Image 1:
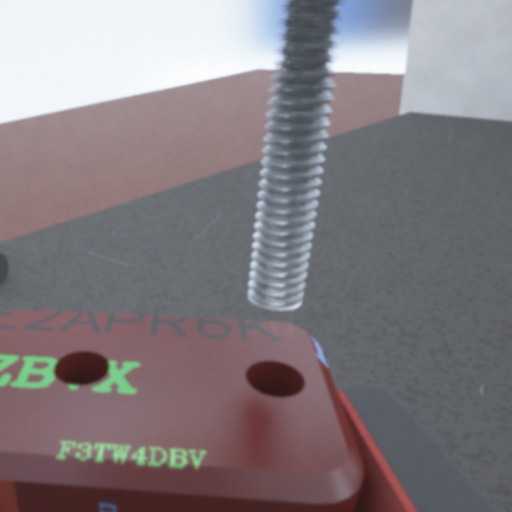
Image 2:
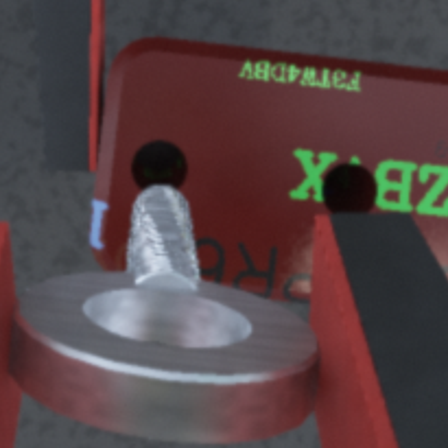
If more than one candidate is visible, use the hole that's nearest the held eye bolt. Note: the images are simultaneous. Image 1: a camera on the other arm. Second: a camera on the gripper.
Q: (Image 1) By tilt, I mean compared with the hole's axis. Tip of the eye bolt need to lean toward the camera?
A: No
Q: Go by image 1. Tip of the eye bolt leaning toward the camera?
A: Yes
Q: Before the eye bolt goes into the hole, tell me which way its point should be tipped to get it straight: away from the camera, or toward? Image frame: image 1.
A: Away
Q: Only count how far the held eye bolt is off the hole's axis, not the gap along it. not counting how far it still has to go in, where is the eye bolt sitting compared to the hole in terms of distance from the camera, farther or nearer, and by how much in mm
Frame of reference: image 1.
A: farther, 3.4 mm
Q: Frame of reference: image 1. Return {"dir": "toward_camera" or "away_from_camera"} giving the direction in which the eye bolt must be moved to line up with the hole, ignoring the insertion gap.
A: {"dir": "toward_camera"}
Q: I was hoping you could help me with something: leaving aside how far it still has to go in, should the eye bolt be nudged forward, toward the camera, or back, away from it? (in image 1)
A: forward
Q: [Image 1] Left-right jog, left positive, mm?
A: -1.2 mm
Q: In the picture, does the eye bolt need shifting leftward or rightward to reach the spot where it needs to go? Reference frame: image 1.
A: It needs shifting rightward.
